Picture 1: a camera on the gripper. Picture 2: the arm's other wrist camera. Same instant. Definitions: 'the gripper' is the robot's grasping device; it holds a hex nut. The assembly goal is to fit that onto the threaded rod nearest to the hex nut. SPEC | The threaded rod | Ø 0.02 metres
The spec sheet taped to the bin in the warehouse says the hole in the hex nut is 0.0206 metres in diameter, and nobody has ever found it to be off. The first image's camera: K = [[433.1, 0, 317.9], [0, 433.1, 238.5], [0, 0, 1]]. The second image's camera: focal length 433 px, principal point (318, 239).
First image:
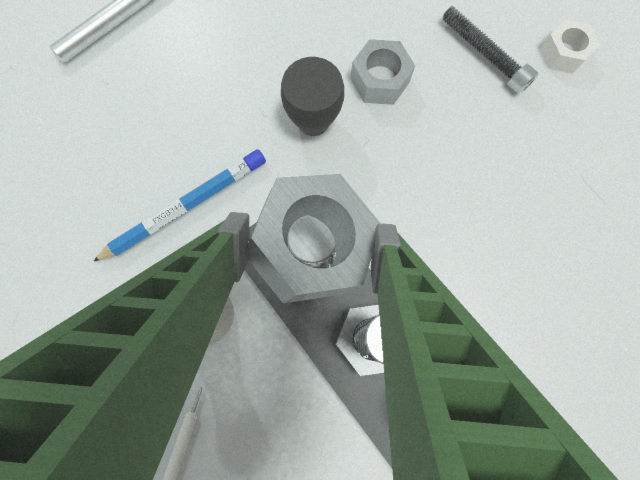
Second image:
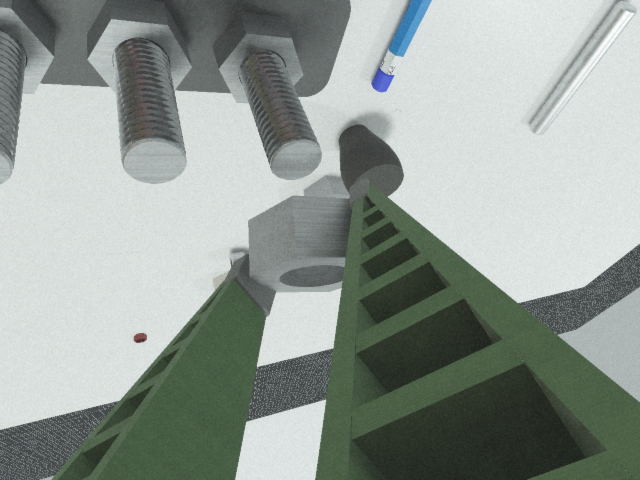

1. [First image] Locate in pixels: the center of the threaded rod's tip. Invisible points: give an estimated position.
(312, 238)

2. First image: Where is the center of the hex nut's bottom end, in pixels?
(303, 246)

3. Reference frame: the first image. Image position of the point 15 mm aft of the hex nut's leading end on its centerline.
(317, 233)

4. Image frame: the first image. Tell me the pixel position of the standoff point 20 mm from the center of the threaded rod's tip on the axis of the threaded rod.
(311, 224)

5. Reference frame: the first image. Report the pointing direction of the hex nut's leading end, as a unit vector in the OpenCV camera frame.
[-0.28, 0.27, 0.92]

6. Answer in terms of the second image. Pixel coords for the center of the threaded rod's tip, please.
(297, 162)

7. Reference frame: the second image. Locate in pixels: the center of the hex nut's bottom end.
(310, 221)

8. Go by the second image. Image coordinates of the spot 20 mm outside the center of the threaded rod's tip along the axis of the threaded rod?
(313, 204)

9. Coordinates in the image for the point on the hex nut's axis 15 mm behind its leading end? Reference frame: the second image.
(315, 270)

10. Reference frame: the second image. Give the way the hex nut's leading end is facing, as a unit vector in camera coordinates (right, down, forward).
[-0.09, -0.93, 0.37]

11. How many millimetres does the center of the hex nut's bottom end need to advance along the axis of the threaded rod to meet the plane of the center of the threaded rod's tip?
33 mm

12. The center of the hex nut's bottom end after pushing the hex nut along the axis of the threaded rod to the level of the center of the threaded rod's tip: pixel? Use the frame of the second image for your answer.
(282, 144)

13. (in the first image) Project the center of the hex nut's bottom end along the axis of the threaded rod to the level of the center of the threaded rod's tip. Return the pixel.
(307, 265)

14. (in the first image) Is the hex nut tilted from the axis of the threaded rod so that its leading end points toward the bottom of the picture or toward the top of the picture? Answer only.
Down

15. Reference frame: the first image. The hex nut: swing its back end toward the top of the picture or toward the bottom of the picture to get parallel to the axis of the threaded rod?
Down

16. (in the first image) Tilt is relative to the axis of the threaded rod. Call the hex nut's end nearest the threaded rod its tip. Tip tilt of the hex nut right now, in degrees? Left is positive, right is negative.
+17°

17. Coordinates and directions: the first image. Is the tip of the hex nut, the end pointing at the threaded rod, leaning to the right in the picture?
No

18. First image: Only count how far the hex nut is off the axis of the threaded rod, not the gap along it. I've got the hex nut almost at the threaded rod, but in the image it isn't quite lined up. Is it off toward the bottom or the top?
bottom

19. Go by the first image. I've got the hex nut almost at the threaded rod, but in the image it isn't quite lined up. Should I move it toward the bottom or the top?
top
